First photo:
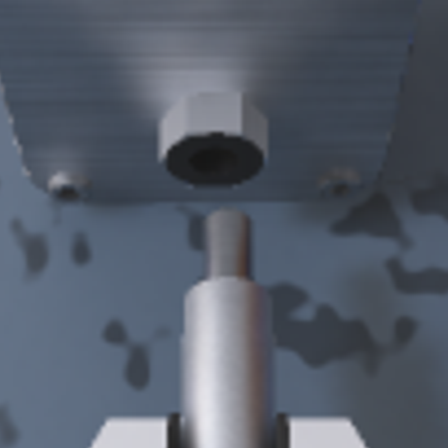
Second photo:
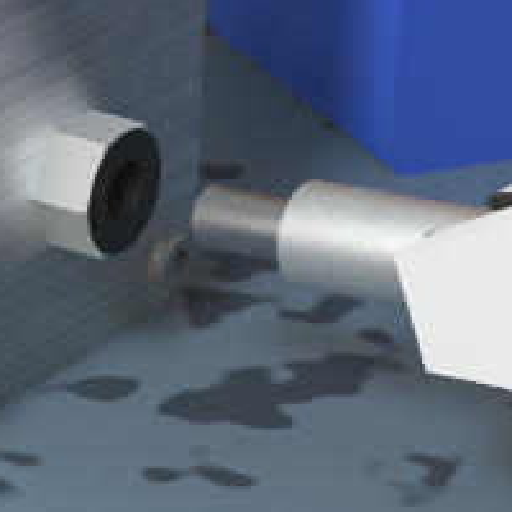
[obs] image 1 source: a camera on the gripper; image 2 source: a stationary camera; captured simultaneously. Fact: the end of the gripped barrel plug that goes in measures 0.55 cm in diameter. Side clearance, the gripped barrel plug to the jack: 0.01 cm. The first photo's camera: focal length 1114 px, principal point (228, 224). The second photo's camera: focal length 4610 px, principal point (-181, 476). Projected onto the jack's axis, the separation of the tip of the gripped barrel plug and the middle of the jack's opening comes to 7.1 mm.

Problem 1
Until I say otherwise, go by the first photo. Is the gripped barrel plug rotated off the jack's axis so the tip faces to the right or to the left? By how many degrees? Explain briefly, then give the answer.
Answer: Tip at (228, 218)
20 mm back along its center line: (228, 376)
If it were straight, that would be at (231, 384)
The difference has a component of 3.4 px to the left
At about 9.68 px/mm, that's 3.4 / 9.68 = 0.4 mm
Its tail end leans asin(0.4 / 20) = 1° that way, so its tip points to the right
Answer: right, 1°
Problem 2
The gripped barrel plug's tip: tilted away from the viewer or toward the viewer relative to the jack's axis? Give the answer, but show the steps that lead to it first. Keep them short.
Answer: If it were straight, the gripped barrel plug would be seen about 60° from end-on
It's seen about 54° from end-on
Its tail end leans 60 - 54 = 6° toward the viewer, so its tip points away from the viewer
Answer: away
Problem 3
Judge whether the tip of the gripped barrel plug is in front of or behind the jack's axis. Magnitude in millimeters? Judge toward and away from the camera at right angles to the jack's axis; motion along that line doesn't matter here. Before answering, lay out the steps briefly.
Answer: The first photo: tip at (228, 218), jack at (214, 161)
The second photo: tip at (201, 215), jack at (124, 191)
Let g be the gap along the axis, d the offset away from the first photo's camera, and s the offset to the right in the first photo
s ≈ 1.5 mm
In the first photo it looks 6.5 mm out along the axis: 0.84 g + 0.55 d = 6.5
In the second photo it looks 0.1 mm across the axis (down is positive): 0.89 d - 0.45 s = 0.1
Solving: g = 7.2 mm, d = 0.9 mm
Answer: behind, 0.9 mm
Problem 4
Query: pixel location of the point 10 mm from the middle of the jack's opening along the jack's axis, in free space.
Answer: (215, 236)
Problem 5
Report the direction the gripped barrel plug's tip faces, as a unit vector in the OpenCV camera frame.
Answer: [0.00, -0.81, 0.58]
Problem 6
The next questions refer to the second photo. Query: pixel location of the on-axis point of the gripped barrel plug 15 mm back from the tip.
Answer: (346, 241)
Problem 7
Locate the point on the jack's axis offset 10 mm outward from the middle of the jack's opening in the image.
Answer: (220, 218)
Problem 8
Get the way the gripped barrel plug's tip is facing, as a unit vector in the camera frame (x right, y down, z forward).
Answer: [-0.78, -0.18, 0.59]
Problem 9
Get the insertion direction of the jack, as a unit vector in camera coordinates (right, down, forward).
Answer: [-0.80, -0.27, 0.54]
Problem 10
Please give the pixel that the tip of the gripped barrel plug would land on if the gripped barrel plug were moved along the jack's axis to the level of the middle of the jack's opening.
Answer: (133, 196)
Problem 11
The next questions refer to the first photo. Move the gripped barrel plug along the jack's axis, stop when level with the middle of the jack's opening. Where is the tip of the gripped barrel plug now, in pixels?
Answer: (227, 165)
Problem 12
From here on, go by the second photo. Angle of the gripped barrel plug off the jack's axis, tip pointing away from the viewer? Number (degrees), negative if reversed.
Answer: 4
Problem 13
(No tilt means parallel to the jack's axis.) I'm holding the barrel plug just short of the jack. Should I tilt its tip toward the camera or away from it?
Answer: Toward the camera.
